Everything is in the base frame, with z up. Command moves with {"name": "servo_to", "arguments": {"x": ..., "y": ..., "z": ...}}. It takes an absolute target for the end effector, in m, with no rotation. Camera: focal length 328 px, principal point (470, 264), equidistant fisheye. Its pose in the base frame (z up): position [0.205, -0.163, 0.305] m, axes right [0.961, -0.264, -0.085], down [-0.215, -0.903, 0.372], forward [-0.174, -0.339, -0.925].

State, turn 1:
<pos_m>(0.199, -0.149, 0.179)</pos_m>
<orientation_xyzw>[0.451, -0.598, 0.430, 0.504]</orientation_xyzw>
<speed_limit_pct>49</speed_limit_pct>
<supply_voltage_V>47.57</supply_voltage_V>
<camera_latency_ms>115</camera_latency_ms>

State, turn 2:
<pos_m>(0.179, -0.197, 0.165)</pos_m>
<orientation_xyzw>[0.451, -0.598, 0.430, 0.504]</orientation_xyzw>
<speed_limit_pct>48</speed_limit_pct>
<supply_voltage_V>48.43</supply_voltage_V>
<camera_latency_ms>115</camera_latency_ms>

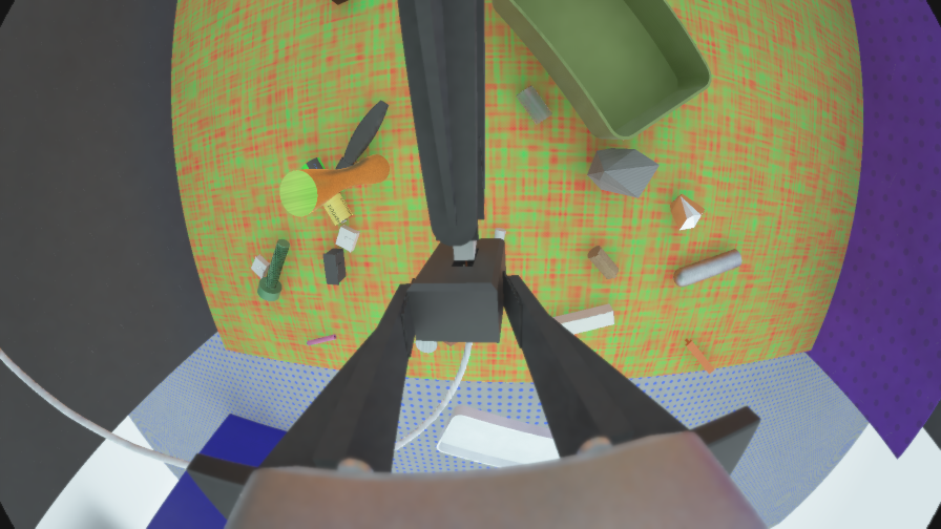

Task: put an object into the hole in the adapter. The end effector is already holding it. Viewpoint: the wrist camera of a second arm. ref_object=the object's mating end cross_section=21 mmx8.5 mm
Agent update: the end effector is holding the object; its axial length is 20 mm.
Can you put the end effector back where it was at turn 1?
{"name": "servo_to", "arguments": {"x": 0.199, "y": -0.149, "z": 0.179}}
